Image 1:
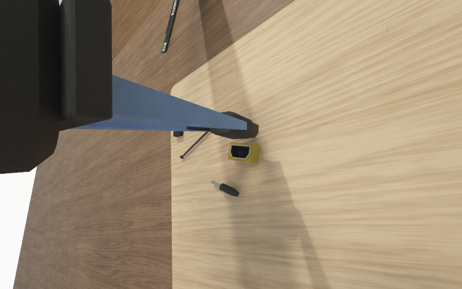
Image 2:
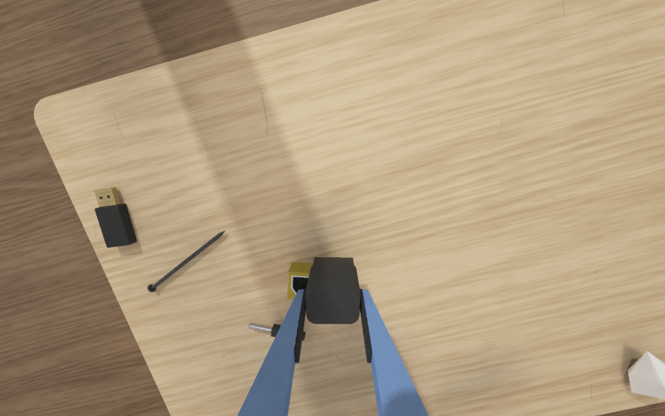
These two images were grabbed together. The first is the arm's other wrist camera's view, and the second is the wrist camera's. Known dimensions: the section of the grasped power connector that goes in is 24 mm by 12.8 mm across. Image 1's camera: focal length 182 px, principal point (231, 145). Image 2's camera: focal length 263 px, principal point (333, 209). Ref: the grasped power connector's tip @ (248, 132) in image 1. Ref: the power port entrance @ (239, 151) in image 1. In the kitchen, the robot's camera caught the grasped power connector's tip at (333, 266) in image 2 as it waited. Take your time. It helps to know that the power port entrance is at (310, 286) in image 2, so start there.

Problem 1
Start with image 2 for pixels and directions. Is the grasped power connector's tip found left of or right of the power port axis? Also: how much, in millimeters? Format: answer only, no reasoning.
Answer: 13.7 mm right
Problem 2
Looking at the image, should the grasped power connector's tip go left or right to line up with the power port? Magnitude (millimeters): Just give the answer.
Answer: 13.7 mm left
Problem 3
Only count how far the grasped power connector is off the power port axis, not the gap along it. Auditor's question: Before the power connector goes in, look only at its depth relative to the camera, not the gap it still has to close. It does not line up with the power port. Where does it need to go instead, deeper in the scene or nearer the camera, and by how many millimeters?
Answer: Deeper in the scene, 20.5 mm
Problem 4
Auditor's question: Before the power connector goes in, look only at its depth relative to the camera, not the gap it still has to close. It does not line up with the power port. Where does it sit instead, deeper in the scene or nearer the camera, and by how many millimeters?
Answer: Nearer the camera, 20.5 mm
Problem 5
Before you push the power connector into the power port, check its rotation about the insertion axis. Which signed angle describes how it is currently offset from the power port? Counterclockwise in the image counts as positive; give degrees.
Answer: +4°
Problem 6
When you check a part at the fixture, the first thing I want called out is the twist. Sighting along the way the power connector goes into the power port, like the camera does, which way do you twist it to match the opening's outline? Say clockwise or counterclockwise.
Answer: clockwise
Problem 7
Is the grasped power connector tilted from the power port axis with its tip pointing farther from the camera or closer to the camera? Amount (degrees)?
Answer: 2 deg closer
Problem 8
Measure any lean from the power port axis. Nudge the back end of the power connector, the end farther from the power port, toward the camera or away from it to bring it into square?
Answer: Toward the camera
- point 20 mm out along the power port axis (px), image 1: (228, 148)
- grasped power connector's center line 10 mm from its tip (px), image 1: (242, 130)
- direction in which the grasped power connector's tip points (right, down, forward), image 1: [0.61, 0.13, 0.78]
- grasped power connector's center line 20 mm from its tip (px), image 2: (333, 282)
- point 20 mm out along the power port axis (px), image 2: (307, 303)
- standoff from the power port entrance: 9.9 mm
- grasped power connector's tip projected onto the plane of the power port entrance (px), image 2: (333, 260)
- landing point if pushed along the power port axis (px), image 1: (253, 134)
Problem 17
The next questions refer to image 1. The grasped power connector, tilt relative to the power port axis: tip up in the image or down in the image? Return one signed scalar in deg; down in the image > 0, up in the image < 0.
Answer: -2
